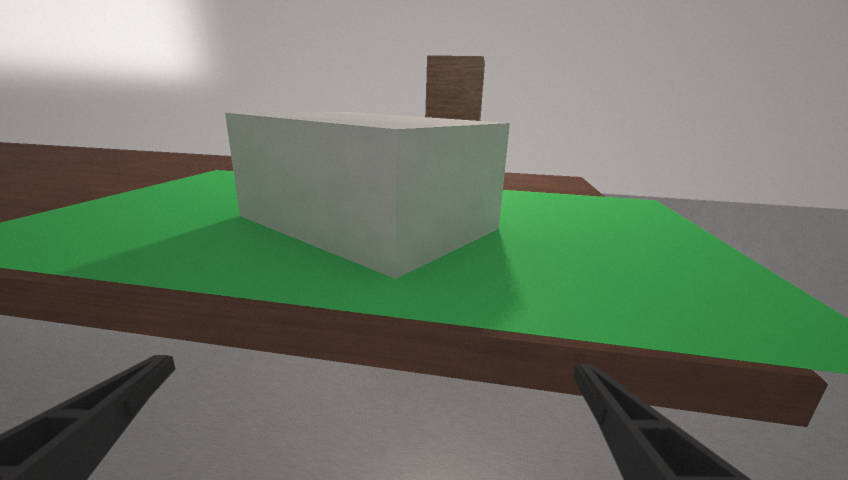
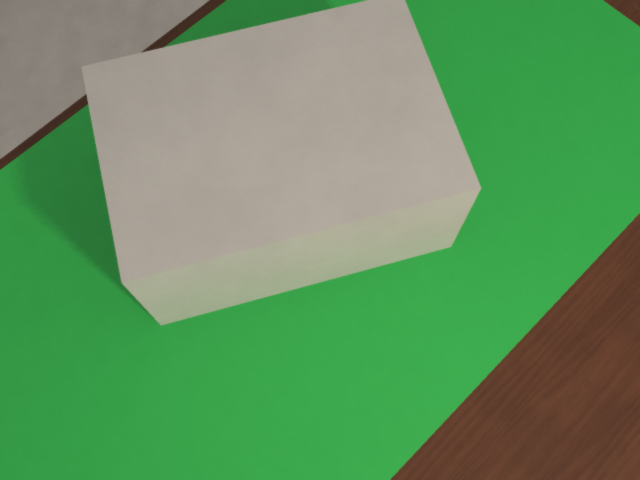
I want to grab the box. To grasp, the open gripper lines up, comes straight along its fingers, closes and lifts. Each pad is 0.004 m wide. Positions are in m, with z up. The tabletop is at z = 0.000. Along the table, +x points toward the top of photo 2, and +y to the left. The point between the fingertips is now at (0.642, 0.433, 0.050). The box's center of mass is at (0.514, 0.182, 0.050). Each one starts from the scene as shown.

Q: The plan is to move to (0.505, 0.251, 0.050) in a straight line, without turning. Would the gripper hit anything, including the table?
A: Yes.

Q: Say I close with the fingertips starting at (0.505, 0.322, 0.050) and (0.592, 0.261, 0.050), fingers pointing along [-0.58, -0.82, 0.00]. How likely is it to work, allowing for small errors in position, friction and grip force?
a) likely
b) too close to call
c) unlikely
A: c
